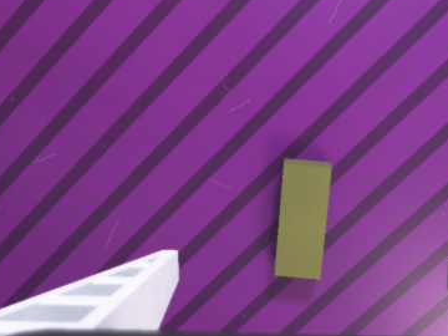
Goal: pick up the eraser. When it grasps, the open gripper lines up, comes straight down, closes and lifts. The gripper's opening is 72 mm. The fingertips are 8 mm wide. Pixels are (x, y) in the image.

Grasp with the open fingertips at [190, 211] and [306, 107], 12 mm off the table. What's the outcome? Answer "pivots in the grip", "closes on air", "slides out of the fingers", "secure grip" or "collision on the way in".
closes on air
